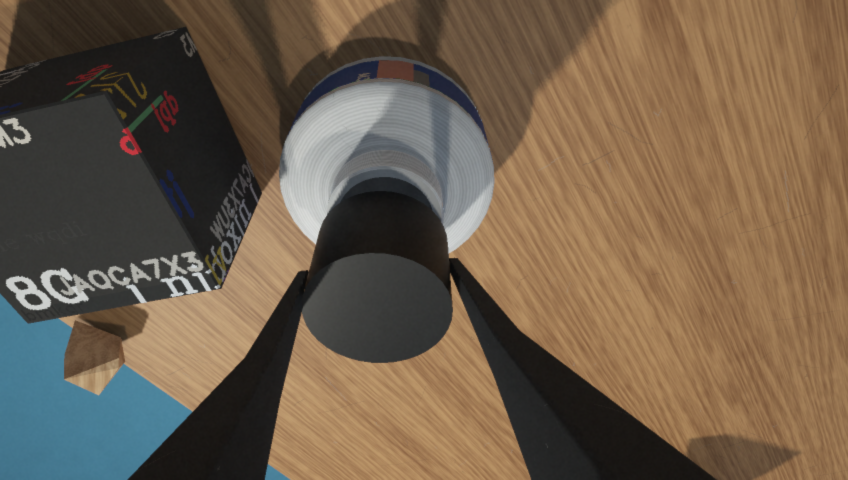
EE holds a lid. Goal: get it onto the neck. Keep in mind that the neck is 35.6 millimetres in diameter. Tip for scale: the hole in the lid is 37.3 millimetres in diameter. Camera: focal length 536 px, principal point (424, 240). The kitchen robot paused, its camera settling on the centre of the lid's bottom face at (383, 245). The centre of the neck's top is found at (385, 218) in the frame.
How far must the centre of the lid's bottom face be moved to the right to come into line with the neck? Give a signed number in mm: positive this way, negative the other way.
0.1

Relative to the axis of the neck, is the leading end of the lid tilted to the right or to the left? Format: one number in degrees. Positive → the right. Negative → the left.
1

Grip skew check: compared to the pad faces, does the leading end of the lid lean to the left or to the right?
Right

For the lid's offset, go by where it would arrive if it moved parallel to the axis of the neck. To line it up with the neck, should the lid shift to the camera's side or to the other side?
the camera's side

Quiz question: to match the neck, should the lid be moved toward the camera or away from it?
Toward it

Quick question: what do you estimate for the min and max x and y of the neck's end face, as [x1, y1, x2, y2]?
[329, 169, 441, 262]

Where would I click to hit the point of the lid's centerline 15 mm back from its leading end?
(380, 277)

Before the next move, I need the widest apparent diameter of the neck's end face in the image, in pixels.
112 px

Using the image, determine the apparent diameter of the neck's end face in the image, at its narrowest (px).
93 px

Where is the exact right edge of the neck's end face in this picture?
(441, 222)

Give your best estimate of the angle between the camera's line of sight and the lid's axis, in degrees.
37°

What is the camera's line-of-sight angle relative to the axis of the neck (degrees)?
34°

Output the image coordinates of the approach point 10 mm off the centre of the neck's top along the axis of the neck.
(384, 238)

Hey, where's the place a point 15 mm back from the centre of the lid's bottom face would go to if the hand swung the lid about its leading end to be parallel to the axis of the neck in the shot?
(381, 277)

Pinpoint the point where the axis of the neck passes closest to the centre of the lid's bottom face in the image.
(385, 222)

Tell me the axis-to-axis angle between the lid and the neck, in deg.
1°
